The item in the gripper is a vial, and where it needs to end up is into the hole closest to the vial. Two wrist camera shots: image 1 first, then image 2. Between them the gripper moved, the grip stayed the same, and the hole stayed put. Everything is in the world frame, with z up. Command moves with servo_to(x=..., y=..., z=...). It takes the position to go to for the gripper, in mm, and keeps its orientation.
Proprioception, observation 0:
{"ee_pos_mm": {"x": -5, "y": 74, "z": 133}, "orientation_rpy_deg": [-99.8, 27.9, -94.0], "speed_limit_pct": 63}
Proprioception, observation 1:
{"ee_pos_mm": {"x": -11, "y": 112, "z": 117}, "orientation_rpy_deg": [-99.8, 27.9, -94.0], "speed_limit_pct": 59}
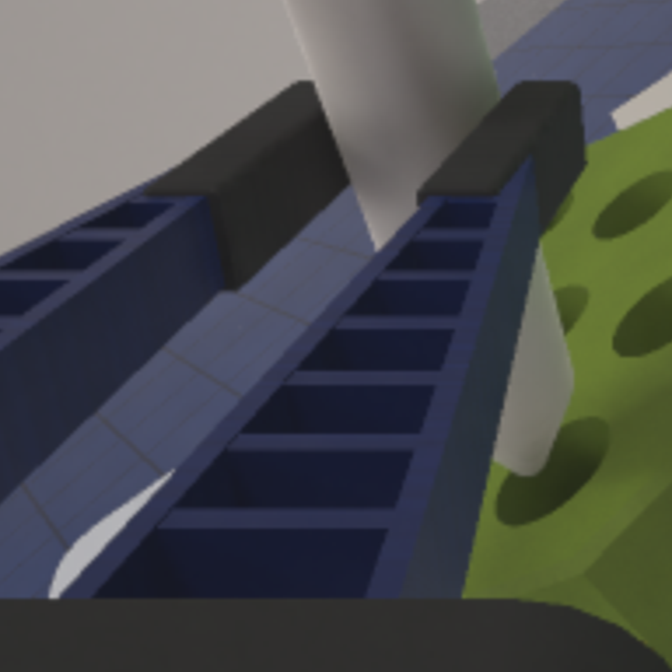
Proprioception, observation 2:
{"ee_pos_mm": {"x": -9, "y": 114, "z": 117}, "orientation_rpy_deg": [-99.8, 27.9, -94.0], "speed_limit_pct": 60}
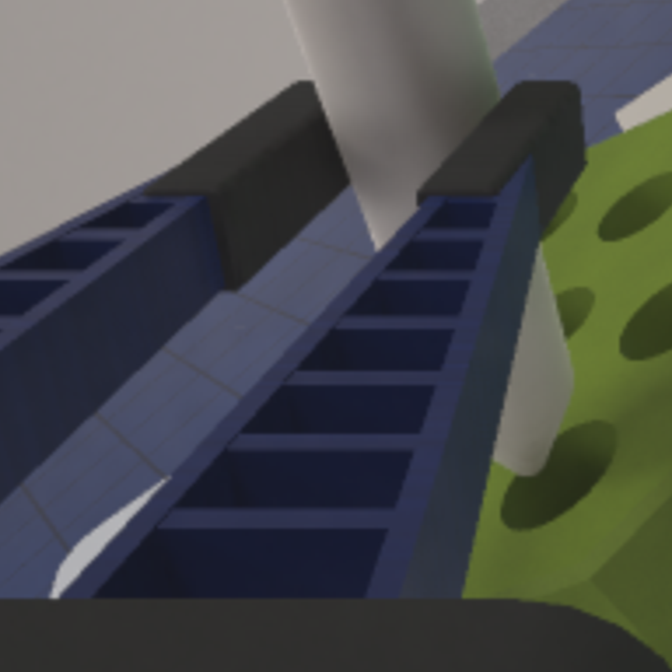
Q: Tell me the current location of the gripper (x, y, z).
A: {"x": -9, "y": 114, "z": 117}
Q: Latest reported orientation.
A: [-99.8, 27.9, -94.0]
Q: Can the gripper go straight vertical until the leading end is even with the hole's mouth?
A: servo_to(x=-9, y=114, z=113)
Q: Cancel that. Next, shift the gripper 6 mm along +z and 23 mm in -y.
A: servo_to(x=-9, y=91, z=123)
